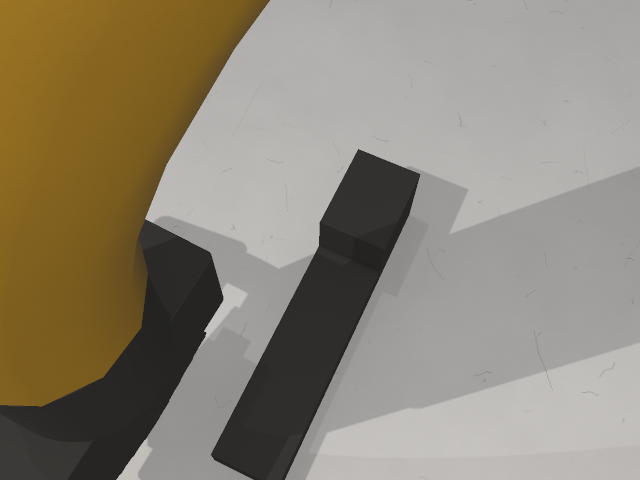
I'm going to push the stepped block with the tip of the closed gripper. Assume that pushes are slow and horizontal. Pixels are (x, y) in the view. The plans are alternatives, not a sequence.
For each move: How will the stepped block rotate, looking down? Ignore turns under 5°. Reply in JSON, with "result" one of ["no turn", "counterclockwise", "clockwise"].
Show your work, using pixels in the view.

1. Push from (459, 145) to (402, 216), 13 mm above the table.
Center of mass: (335, 286)
Looking along the push, its line passes 4 mm left of the center of mass.
That leaves almost no lever to turn it.
Answer: {"result": "no turn"}

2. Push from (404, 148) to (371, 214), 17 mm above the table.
Center of mass: (335, 286)
The line of the push goes through the center of mass.
That leaves almost no lever to turn it.
Answer: {"result": "no turn"}

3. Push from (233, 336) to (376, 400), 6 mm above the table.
Center of mass: (335, 286)
Looking along the push, its line passes 41 mm right of the center of mass.
Pushing on the right turns it counterclockwise.
Answer: {"result": "counterclockwise"}

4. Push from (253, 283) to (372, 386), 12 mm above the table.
Center of mass: (335, 286)
Looking along the push, its line passes 25 mm right of the center of mass.
Pushing on the right turns it counterclockwise.
Answer: {"result": "counterclockwise"}

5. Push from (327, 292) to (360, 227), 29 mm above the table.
Center of mass: (335, 286)
The line of the push goes through the center of mass.
That leaves almost no lever to turn it.
Answer: {"result": "no turn"}
